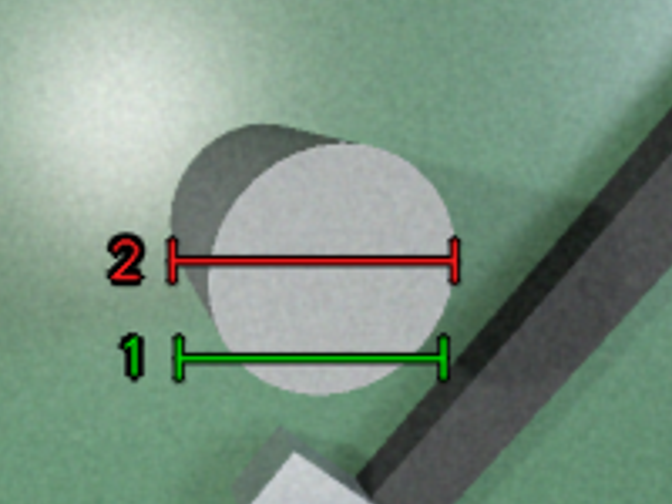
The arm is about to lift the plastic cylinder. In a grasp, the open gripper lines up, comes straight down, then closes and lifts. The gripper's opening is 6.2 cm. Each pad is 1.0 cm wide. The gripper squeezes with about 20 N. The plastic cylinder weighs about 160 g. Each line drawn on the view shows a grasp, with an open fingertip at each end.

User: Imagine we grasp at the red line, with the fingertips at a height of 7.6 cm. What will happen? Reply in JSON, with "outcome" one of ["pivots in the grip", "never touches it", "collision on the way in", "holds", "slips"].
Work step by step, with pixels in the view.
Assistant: Open fingertips: [172, 261] and [454, 260]
Way in: clear.
The fingers overlap it by 1.7 cm from their tips.
Width at the pads: 5.0 cm
Once gripped, the pads press on it head-on.
Weight: about 160 g
Center of mass: [288, 242], 0.0 cm horizontally from the middle of where it's gripped
The pads can hold that.
Answer: {"outcome": "holds"}
